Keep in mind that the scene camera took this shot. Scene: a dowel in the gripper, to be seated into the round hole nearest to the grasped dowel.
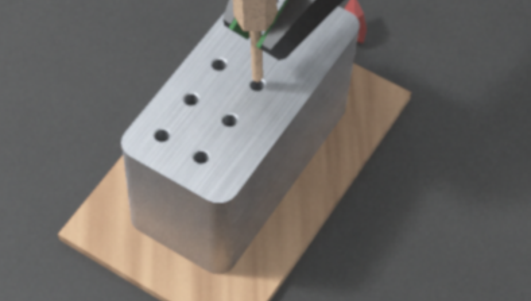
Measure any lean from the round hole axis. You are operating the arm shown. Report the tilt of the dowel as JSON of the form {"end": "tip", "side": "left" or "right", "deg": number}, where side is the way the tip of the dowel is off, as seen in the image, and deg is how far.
{"end": "tip", "side": "right", "deg": 3}
